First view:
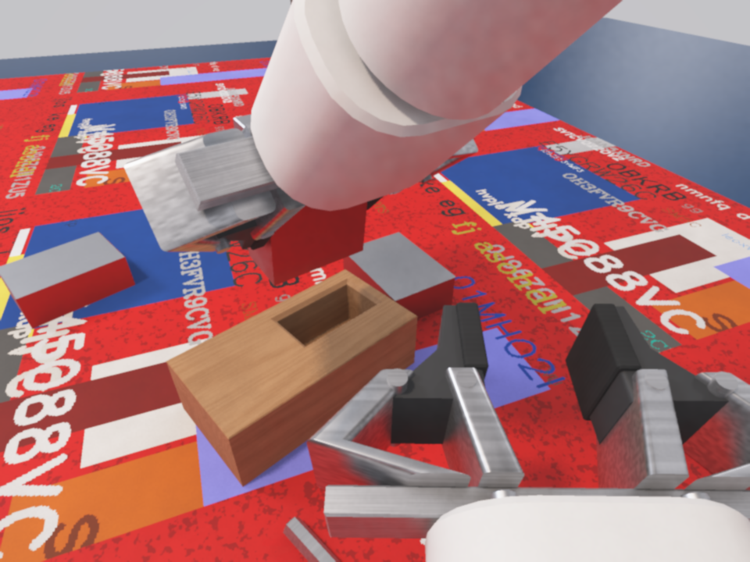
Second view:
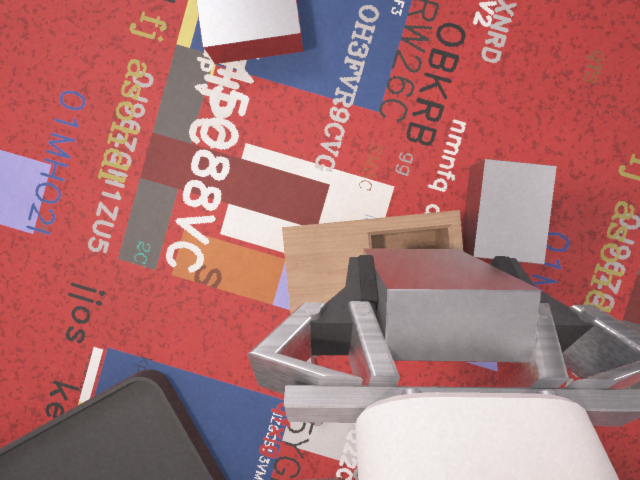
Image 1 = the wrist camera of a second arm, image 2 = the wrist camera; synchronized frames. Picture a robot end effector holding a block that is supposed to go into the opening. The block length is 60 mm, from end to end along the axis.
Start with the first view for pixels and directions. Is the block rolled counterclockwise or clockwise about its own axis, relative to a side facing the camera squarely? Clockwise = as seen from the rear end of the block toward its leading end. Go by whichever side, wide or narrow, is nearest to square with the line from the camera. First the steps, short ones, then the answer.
Across its leading end, its midline runs from (262, 270) to (348, 238)
Square to the camera, that would run from (256, 253) to (356, 253)
So it's rolled about 30° counterclockwise
=> counterclockwise
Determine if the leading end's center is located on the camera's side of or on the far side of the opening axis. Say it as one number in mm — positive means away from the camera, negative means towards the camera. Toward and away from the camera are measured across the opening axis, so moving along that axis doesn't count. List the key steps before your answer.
The first view: leading end at (307, 253), opening at (327, 309)
The second view: leading end at (409, 271), opening at (412, 252)
Let g be the gap along the axis, d the offset away from the first view's camera, and s the offset to the right in the first view
s ≈ -7.1 mm
In the first view it looks 24.7 mm out along the axis: 0.77 g + 0.64 d + 0.01 s = 24.7
In the second view it looks 9.2 mm across the axis (down is positive): -0.97 d + 0.25 s = 9.2
Solving: g = 41.6 mm, d = -11.3 mm
=> -11.3
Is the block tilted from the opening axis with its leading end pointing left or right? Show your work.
Leading end at (307, 253)
20 mm back along its center line: (306, 215)
If it were straight, that would be at (303, 212)
The difference has a component of 3.5 px right
At about 2.51 px/mm, that's 3.5 / 2.51 = 1.4 mm
Its rear end leans asin(1.4 / 20) = 4° that way, so its leading end points left
=> left
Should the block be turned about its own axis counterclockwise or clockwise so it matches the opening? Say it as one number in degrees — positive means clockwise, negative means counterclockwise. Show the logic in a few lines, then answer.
Across its leading end, its midline runs from (262, 270) to (348, 238)
Matched to the opening, that would run from (265, 273) to (345, 236)
So it's rolled about 6° clockwise
=> -6
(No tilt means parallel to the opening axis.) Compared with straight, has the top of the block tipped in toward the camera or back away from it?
It has tipped 7 degrees in toward the camera.
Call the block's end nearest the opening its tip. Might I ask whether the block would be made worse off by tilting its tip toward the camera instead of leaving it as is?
No
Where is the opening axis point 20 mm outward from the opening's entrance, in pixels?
(325, 277)
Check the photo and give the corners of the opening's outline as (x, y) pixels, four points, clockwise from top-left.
(276, 318), (346, 281), (377, 301), (305, 343)
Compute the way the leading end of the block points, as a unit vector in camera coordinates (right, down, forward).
[-0.09, 0.73, 0.67]
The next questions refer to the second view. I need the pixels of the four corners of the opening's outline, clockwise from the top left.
(371, 235), (449, 227), (452, 268), (375, 276)
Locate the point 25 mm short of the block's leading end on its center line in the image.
(425, 288)
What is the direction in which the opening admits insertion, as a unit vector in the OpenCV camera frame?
[0.02, -0.03, 1.00]
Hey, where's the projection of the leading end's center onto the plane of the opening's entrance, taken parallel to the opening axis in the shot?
(391, 263)
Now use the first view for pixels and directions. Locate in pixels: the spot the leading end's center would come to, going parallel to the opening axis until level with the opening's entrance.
(314, 326)
